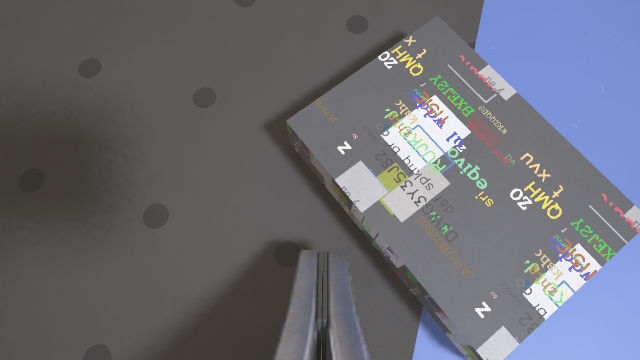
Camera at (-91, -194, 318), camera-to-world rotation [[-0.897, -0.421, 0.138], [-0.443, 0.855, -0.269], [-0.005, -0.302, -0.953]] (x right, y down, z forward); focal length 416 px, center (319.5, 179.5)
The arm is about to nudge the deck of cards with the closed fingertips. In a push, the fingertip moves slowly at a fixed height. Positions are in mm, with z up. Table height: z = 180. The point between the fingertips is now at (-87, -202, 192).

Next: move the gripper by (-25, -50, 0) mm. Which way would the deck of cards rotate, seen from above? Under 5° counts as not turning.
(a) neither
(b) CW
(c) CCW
a

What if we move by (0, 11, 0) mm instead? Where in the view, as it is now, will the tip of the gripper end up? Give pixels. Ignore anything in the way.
(306, 314)

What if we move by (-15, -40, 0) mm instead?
(420, 184)

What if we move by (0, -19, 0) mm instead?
(350, 222)

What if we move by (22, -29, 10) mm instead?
(298, 153)

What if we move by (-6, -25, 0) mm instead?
(374, 214)
